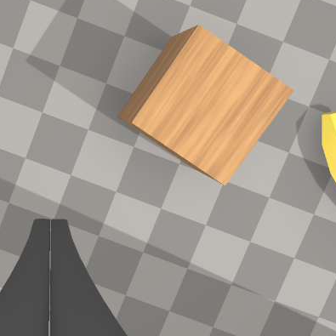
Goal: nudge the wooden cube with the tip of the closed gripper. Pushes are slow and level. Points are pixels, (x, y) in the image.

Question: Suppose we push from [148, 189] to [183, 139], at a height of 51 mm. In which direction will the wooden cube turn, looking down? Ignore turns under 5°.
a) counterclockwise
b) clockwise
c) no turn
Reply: c
